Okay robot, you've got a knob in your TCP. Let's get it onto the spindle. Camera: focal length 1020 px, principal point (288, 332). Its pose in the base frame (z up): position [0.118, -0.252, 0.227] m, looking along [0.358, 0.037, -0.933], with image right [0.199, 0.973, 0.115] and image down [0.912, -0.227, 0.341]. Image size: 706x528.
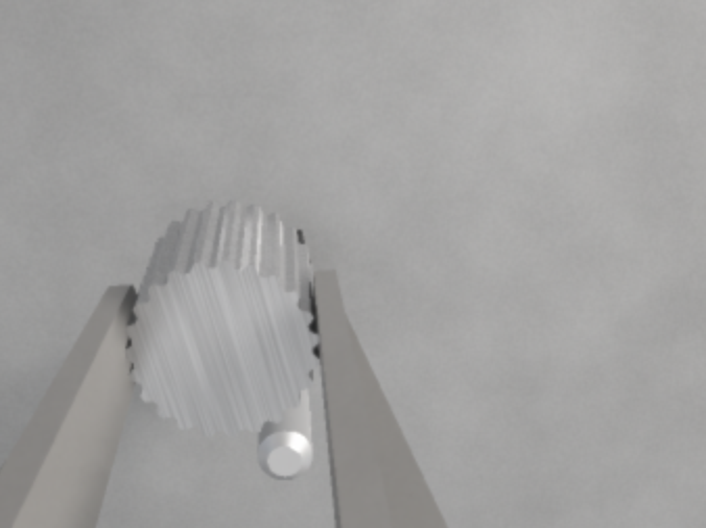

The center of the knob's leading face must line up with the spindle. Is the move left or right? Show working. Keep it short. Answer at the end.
Leading end at (231, 279), spindle at (284, 461)
Gap along the axis ≈ 2.2 mm
Pushed straight on, it lands at (231, 274)
Its miss has a component of 60.5 px left
Scale that way ≈ 7.16 px/mm
Offset = 60.5 / 7.16 = 8.4 mm
=> right
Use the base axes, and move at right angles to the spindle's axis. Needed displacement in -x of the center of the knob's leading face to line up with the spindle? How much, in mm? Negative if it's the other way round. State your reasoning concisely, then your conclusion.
Move right ≈ 8.5 mm, along [0.25, 0.96, 0.10]
Move away from the camera ≈ 28.2 mm, along [0.97, -0.24, -0.03]
x: 8.5 × 0.25 + 28.2 × 0.97 = 29.5 mm
=> -29.5
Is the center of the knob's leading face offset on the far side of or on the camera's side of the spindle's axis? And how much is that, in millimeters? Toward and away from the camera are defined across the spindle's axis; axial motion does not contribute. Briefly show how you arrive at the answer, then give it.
Leading end at (231, 279), spindle at (284, 461)
Gap along the axis ≈ 2.2 mm
Pushed straight on, it lands at (231, 274)
Its miss has a component of 184.3 px towards the camera
Scale that way ≈ 6.54 px/mm
Offset = 184.3 / 6.54 = 28.2 mm
=> camera's side, 28.2 mm
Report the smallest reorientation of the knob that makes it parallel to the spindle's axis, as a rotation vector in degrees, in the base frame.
[-1, -2, 0]
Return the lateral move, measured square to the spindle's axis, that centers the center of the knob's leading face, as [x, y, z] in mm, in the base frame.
[29.4, 1.3, 0.0]
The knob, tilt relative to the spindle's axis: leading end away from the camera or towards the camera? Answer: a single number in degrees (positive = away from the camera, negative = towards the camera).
-3
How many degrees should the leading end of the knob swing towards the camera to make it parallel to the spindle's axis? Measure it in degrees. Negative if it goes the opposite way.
-3
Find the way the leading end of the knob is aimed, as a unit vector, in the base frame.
[-0.05, 0.12, -0.99]
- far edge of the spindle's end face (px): (284, 476)
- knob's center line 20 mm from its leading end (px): (223, 342)
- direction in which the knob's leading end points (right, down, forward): [-0.01, -0.41, 0.91]
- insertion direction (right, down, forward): [-0.01, -0.37, 0.93]
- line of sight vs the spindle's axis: 29°
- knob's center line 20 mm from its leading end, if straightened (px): (223, 335)
